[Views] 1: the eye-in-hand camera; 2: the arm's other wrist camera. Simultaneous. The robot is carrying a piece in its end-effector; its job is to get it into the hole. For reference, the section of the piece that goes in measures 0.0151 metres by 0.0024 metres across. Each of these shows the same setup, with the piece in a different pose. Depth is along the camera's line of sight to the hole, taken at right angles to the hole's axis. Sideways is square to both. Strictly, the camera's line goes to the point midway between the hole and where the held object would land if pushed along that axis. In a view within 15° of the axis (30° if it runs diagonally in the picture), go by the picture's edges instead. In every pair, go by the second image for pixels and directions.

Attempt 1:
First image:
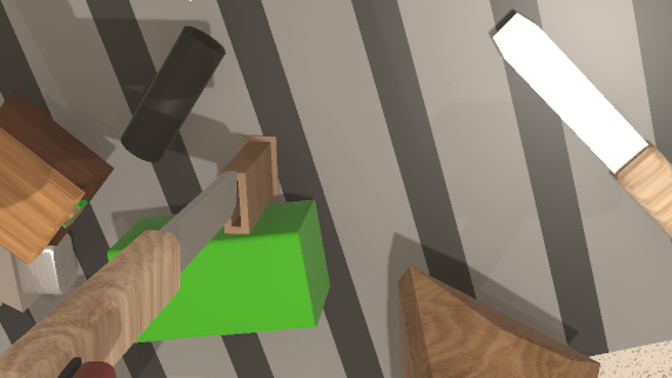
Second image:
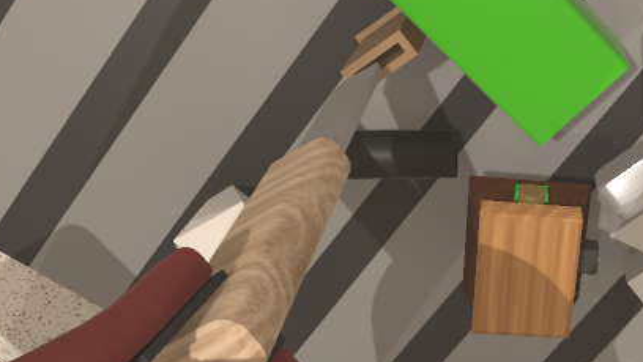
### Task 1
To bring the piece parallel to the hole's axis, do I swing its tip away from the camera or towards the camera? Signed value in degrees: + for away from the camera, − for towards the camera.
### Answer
2
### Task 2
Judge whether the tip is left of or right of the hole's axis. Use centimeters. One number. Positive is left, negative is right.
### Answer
0.26

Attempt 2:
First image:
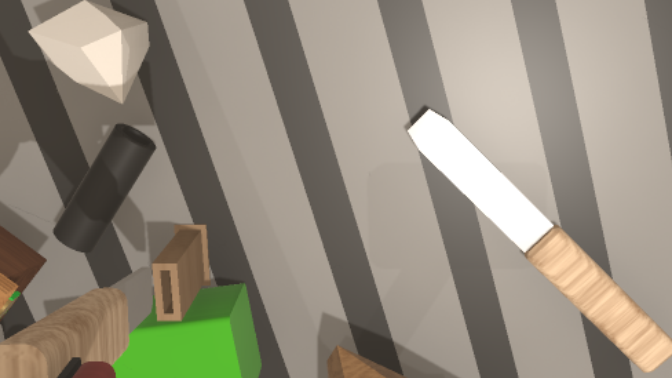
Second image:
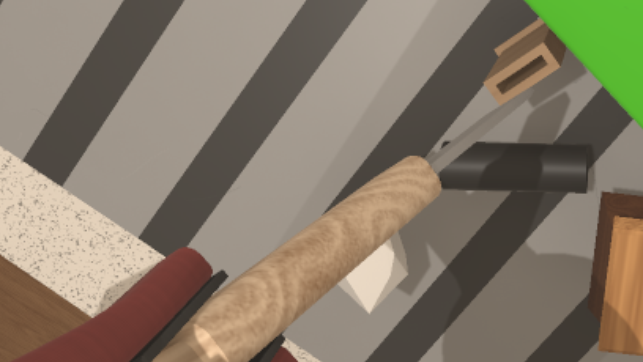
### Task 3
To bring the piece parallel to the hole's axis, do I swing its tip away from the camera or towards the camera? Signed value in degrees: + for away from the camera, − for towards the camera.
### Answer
8

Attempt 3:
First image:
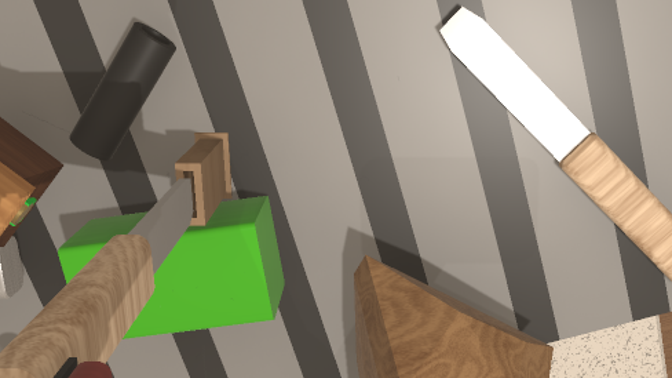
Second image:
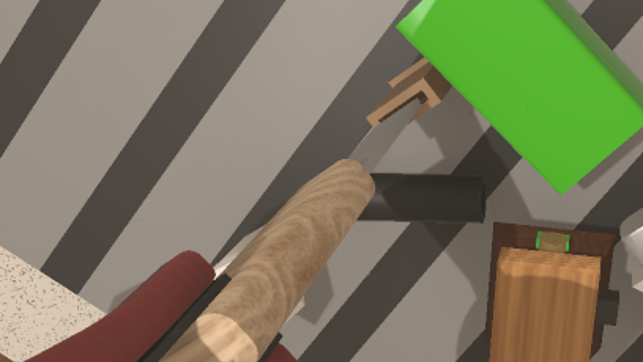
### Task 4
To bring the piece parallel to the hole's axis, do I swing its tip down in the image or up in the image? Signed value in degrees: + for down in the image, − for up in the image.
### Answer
0
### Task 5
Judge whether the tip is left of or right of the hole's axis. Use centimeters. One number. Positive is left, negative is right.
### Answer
0.00
